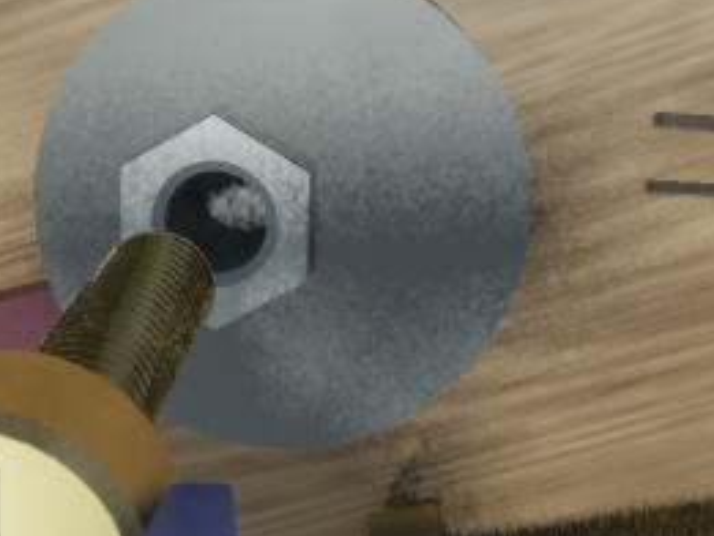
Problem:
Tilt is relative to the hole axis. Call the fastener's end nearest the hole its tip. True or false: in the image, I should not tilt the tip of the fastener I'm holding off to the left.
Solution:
False

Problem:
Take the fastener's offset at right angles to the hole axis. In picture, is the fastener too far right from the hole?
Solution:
No

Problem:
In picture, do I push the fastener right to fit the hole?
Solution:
Yes

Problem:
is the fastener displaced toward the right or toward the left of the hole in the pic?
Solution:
toward the left

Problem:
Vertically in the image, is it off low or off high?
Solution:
Low

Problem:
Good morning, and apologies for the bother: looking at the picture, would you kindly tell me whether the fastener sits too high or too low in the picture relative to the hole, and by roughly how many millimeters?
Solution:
Too low, by 1.1 mm

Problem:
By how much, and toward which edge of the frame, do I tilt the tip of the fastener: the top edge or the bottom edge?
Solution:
7° toward the bottom edge

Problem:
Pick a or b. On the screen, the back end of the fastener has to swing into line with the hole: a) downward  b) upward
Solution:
b
